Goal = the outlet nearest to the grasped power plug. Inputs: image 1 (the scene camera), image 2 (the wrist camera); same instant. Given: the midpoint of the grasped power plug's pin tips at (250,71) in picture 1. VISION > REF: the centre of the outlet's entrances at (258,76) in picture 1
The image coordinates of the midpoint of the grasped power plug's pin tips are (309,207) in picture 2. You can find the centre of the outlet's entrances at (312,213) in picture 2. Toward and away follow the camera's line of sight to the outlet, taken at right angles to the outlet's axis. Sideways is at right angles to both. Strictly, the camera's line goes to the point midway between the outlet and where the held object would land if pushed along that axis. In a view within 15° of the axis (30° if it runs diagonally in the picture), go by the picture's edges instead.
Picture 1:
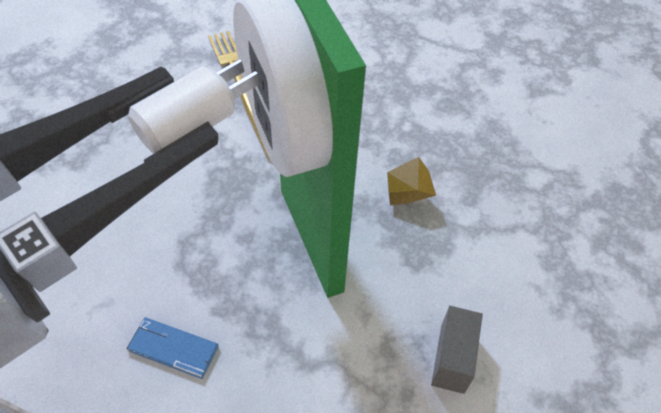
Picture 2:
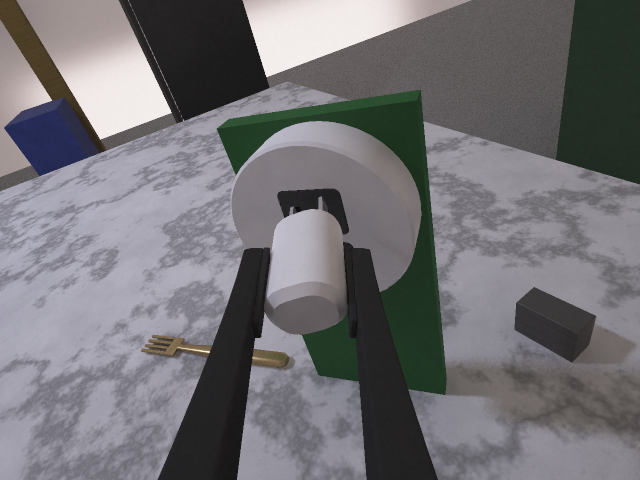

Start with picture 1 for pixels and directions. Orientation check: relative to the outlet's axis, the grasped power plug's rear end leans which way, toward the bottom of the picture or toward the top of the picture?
down
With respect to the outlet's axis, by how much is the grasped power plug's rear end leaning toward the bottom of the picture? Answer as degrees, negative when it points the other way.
15
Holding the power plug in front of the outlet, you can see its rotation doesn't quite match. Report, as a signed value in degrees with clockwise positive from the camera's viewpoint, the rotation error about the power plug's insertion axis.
-8 degrees
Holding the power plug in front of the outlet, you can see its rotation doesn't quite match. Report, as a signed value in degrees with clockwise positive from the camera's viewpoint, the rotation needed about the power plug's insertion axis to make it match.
+8 degrees
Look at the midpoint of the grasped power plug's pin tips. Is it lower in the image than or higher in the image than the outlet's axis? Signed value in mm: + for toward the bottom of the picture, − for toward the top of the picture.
-3.2
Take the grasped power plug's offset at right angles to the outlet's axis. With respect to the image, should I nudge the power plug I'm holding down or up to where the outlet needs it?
down
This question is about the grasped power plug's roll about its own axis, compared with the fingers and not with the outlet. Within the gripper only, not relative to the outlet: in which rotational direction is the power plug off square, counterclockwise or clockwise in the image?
Counterclockwise
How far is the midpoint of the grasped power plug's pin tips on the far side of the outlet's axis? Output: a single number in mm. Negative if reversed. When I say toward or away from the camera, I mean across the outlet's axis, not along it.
-4.8
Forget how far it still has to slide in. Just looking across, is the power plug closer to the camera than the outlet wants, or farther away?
closer
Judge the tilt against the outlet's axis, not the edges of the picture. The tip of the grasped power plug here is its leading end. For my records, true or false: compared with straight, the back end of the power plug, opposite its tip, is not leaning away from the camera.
True
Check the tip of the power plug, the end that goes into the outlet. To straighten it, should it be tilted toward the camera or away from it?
Toward the camera
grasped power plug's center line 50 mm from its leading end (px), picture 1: (155,126)
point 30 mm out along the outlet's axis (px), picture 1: (195,92)
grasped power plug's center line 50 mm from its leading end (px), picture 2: (306,298)
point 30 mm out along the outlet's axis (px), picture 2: (286,258)
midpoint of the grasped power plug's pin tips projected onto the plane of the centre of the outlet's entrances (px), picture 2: (312,202)
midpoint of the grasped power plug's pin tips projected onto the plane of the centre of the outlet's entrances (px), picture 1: (258,69)
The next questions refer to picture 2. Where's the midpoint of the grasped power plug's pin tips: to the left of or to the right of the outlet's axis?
left
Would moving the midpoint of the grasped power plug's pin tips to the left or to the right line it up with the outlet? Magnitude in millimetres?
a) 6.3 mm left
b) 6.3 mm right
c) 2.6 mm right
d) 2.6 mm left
c
